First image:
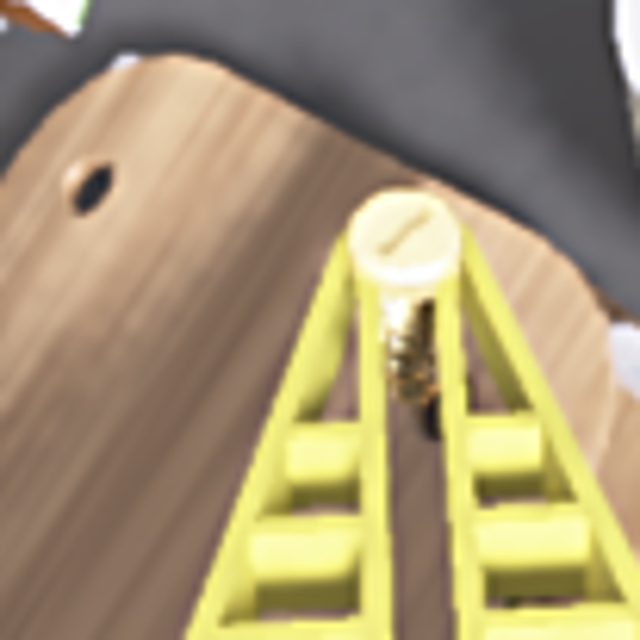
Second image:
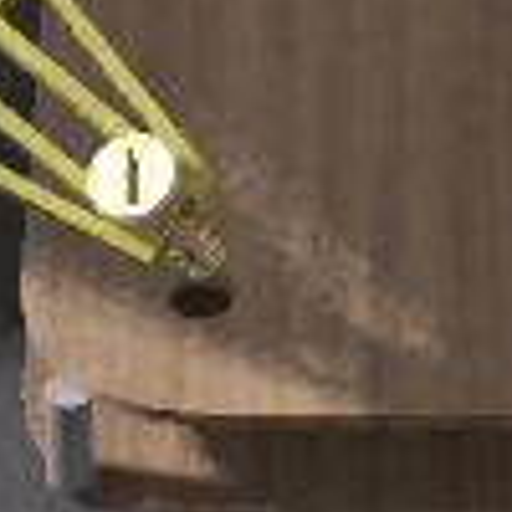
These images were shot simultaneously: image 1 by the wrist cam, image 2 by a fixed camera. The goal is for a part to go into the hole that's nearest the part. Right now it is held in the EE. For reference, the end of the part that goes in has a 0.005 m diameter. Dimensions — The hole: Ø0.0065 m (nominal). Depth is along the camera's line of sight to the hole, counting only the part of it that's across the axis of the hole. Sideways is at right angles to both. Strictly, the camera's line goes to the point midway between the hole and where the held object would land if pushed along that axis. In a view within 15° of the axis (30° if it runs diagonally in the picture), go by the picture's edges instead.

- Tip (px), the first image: [412, 384]
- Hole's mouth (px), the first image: [440, 403]
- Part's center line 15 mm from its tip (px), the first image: [407, 287]
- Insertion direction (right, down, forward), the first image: [0.50, 0.35, 0.79]
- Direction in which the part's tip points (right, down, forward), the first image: [0.00, 0.55, 0.83]
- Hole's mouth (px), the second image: [201, 293]
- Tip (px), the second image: [200, 257]
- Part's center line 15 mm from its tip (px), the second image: [156, 204]
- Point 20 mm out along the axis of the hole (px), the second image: [201, 144]
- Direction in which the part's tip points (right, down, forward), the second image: [0.17, 0.44, 0.88]
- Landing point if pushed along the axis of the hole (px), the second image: [200, 293]
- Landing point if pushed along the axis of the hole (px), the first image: [440, 402]
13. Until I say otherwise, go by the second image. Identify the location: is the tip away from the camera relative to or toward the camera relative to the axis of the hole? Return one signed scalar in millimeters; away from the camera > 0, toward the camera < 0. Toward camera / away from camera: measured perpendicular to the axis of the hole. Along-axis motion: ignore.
0.0
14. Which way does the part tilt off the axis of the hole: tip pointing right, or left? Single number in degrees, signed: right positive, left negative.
17.2
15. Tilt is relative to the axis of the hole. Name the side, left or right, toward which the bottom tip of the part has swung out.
right
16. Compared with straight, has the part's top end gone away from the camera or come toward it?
Toward
